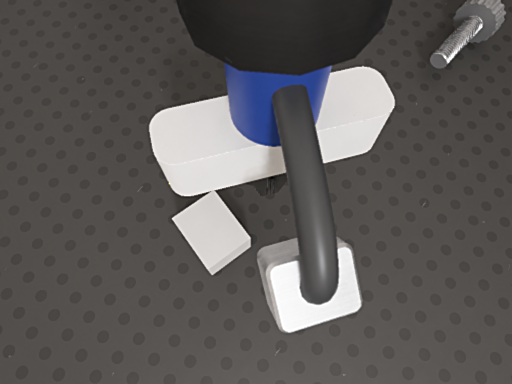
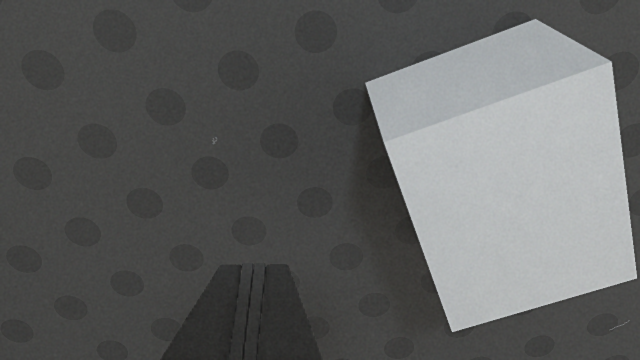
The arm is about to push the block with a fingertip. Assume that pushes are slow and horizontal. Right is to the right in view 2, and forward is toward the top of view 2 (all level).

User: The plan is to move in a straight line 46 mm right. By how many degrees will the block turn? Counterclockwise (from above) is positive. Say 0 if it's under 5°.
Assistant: 33

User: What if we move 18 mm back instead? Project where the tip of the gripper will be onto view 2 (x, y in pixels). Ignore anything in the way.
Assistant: [259, 340]
